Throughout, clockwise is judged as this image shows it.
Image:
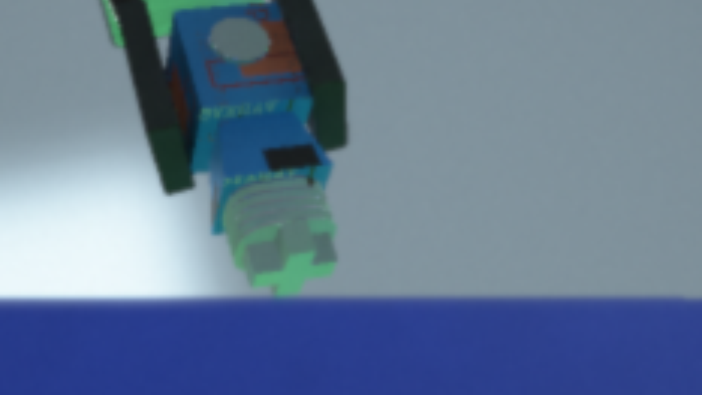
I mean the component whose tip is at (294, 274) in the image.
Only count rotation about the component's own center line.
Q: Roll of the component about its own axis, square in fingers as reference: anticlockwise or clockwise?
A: clockwise
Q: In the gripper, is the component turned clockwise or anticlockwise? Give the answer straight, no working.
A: clockwise
